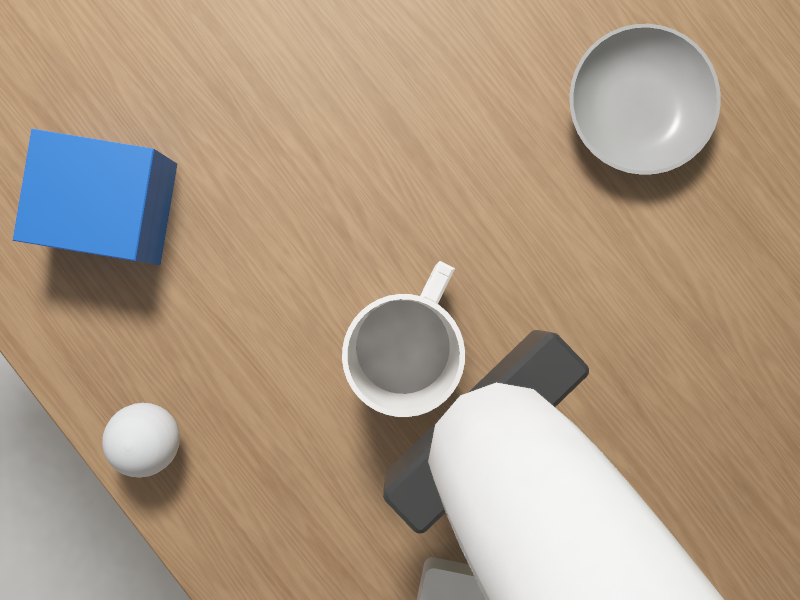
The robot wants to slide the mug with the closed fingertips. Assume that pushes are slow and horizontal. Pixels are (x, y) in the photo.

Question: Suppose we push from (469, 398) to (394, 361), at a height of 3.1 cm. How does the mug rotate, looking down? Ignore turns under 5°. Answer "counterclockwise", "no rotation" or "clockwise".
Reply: clockwise
